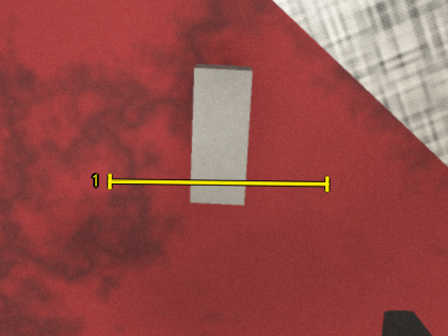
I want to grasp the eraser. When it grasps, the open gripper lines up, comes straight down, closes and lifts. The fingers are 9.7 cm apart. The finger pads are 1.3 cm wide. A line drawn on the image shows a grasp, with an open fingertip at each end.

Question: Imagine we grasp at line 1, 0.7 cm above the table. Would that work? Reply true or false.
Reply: true
